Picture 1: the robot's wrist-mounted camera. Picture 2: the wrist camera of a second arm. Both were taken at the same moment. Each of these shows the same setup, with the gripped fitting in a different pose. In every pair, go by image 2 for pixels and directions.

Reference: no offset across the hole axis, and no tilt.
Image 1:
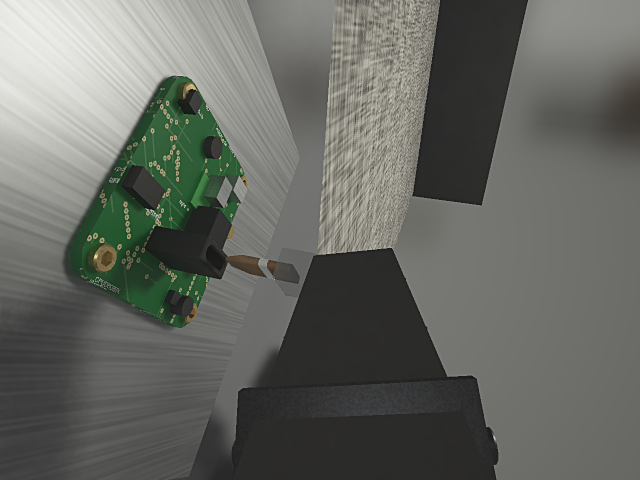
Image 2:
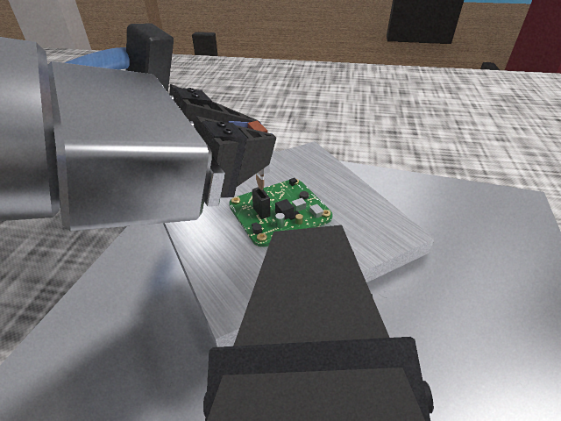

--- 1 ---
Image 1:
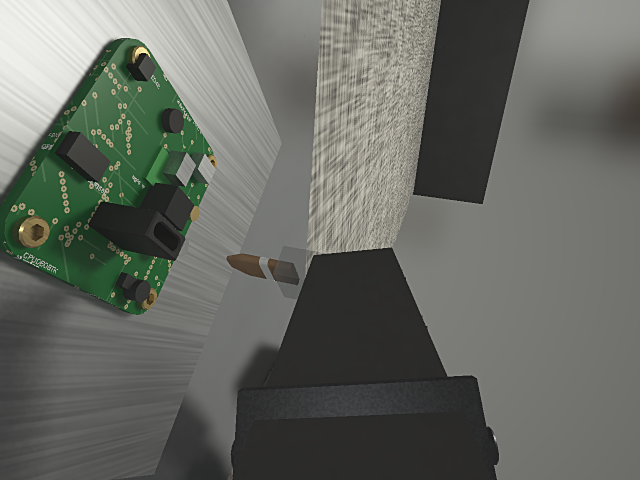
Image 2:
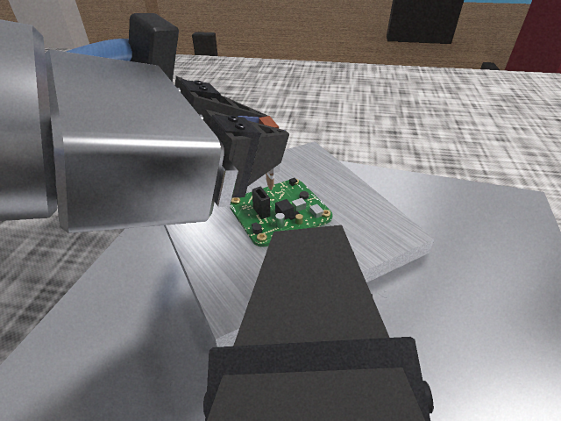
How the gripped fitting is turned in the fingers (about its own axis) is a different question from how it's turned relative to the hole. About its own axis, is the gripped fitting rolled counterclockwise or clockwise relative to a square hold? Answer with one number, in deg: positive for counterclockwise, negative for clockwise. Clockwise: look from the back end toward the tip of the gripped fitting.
-6

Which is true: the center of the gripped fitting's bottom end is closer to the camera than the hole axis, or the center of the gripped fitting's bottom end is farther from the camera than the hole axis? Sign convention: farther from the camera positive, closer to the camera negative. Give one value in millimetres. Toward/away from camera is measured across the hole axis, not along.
-10

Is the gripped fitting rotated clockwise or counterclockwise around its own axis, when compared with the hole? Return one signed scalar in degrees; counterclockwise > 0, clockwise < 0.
-6

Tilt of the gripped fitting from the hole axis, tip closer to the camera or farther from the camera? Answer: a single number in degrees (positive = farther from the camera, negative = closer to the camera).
0
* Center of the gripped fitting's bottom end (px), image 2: (269, 188)
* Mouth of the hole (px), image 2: (260, 193)
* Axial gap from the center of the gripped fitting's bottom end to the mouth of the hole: 12 mm

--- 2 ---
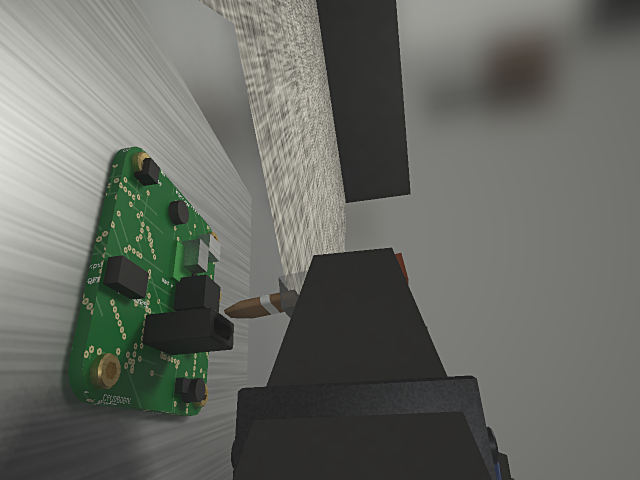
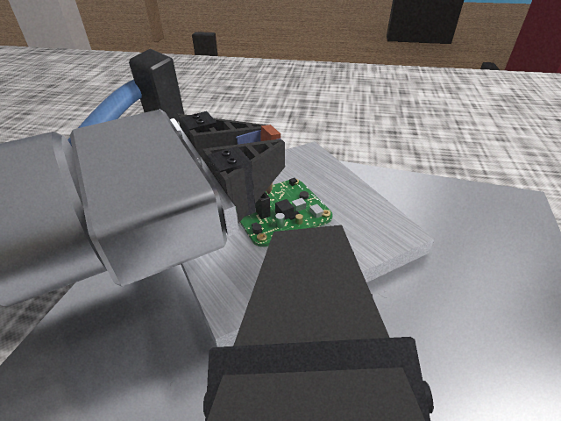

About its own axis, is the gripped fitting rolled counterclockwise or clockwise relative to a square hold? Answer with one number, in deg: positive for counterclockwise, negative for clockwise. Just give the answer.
-1

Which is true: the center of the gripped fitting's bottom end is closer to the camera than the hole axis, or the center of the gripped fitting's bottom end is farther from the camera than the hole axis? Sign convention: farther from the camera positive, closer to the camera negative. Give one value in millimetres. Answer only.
0

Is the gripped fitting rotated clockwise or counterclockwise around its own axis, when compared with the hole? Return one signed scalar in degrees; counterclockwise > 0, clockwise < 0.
-1

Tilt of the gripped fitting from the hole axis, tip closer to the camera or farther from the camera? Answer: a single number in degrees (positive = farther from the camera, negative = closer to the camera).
-4
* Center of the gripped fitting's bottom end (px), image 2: (267, 192)
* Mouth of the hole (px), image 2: (260, 193)
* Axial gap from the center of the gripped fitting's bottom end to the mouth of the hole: 0 mm
